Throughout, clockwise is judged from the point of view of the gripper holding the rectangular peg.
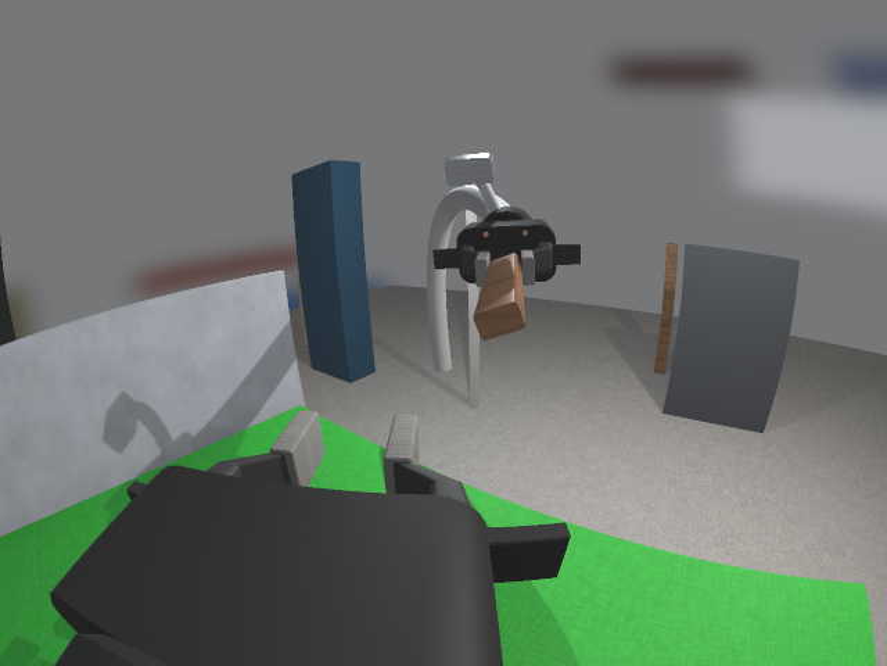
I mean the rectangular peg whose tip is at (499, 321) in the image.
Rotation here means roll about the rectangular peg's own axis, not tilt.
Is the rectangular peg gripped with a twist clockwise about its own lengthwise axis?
Yes
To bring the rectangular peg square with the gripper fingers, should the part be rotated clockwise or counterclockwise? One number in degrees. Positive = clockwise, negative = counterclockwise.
-17
